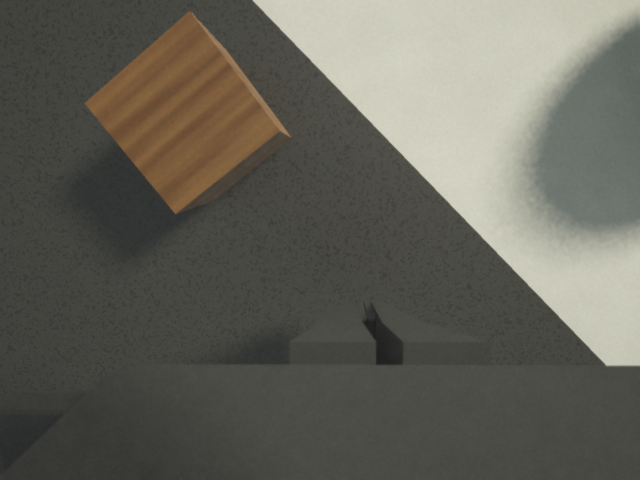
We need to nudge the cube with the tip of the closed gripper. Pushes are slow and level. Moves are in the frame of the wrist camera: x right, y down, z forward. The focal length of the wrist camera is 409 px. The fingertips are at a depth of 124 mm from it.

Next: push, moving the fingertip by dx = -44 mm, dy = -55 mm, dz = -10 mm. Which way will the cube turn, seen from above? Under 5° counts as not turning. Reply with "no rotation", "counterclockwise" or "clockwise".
no rotation

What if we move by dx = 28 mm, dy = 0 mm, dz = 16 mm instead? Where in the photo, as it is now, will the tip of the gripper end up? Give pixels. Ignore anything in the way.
(440, 316)

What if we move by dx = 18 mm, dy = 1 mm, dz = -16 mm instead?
(436, 341)
